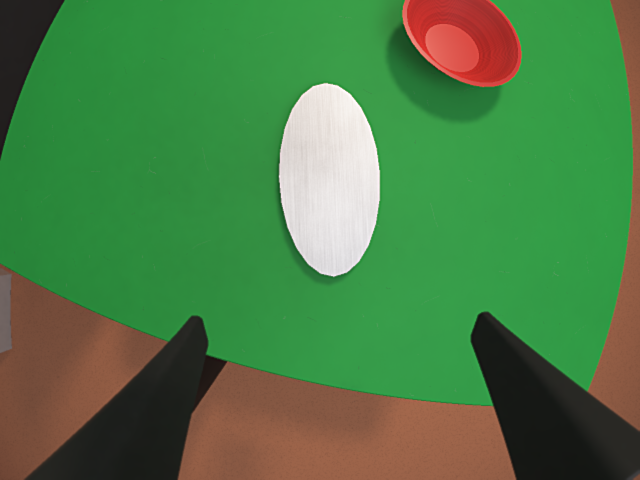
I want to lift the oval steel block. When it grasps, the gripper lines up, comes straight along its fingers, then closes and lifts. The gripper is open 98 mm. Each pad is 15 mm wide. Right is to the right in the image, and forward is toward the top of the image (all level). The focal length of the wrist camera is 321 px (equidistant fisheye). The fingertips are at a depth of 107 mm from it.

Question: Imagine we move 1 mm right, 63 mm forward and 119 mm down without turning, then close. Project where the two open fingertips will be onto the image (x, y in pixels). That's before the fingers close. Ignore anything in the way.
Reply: [262, 192] and [399, 193]

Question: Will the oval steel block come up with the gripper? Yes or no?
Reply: Yes
